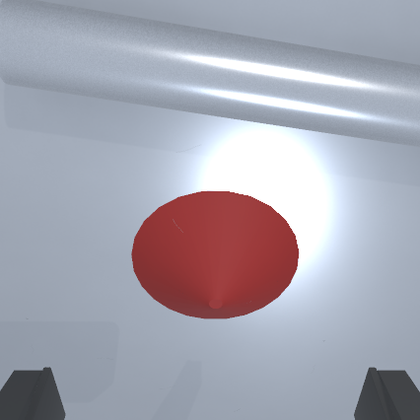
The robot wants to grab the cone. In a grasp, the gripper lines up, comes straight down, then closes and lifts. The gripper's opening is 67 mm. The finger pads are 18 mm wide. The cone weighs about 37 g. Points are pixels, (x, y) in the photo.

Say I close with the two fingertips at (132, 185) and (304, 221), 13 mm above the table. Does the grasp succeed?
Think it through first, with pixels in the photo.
Way in: clear.
Between the pads: nothing. They close 7 mm short of it.
Answer: No.
